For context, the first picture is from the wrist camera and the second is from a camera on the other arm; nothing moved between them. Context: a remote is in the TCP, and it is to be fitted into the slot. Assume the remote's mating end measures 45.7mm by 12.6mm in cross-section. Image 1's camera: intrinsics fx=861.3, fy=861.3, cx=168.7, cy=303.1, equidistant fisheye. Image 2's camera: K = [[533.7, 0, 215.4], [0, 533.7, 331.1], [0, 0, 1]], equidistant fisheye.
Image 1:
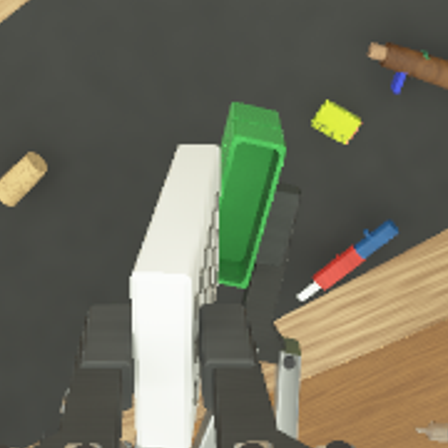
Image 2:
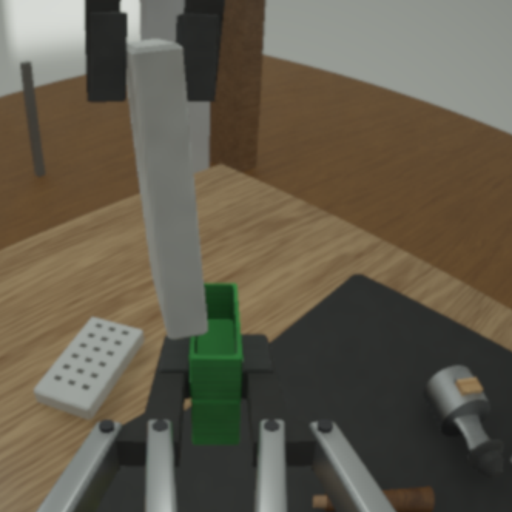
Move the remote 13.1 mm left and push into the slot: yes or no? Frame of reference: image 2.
No. That move goes the wrong way. Swing the remote's tail end 4.0 deg right, pivoting on its tip. Twist it 12.5 deg clockwise, as seen from its tail end. Shift the remote 13.1 mm right. Then push it straight in.
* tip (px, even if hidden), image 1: (198, 214)
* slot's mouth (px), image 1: (240, 215)
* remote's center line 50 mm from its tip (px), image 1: (180, 292)
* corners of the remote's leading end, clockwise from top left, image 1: (182, 146), (215, 147), (214, 278), (183, 276)
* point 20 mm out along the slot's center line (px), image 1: (242, 242)
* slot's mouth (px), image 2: (215, 316)
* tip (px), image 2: (177, 303)
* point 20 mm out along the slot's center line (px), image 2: (215, 264)
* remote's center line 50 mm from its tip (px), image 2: (160, 160)
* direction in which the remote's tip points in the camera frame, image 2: [0.07, 0.83, 0.56]
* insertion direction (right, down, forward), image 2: [0.00, 0.84, 0.55]
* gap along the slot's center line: 5.5 mm
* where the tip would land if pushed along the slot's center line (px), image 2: (178, 316)
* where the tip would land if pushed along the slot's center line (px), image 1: (199, 207)
